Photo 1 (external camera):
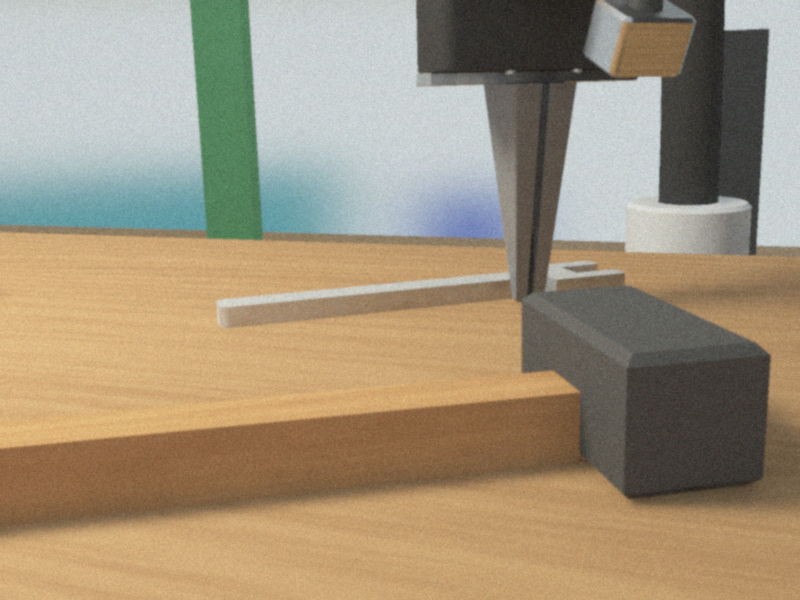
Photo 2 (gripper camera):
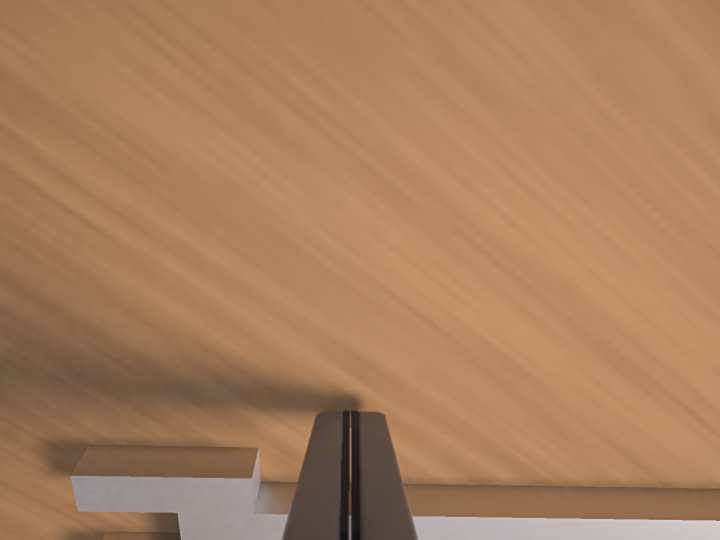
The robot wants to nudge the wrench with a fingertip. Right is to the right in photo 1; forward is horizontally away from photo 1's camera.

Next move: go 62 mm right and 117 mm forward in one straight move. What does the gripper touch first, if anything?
The wrench
